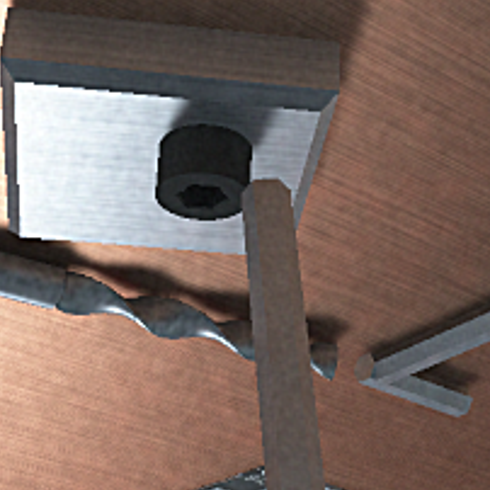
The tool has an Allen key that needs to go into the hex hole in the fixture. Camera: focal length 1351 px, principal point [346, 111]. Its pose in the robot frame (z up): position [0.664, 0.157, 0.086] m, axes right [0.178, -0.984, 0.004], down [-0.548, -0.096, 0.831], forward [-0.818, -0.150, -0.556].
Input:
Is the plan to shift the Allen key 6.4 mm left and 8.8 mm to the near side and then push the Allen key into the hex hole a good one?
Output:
No. That move goes the wrong way. Tilt the Allen key's tail end 6.1° left and 6.4° to the far side, pivoting on its leading end. Roll it 8.9° clockwise, as seen from its tail end. Move the Allen key 6.4 mm left and 8.8 mm to the far side. Then guide it straight in.

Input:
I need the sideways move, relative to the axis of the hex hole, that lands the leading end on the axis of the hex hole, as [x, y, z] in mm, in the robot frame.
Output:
[-9.3, 5.6, 0.0]

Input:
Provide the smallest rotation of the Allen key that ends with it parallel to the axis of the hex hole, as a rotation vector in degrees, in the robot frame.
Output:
[-6, -7, 0]

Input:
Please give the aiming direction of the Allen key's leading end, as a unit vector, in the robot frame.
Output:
[-0.12, 0.10, -0.99]

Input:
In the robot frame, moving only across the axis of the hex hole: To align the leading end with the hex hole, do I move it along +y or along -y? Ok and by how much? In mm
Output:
+y, 5.6 mm

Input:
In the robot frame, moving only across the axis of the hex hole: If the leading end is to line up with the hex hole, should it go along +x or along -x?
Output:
-x

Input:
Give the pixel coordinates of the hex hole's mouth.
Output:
[202, 197]

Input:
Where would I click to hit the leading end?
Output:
[265, 189]

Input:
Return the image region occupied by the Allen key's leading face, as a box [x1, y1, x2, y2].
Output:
[241, 176, 289, 203]

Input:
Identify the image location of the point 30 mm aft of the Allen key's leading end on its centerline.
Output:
[294, 471]

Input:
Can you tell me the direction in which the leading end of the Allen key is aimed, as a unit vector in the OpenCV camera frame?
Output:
[-0.12, -0.77, 0.63]

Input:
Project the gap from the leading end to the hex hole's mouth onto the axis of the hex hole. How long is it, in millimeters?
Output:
3.9 mm

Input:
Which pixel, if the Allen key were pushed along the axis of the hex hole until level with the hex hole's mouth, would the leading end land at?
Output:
[266, 156]

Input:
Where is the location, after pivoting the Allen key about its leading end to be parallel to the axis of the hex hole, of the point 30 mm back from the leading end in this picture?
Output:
[255, 486]
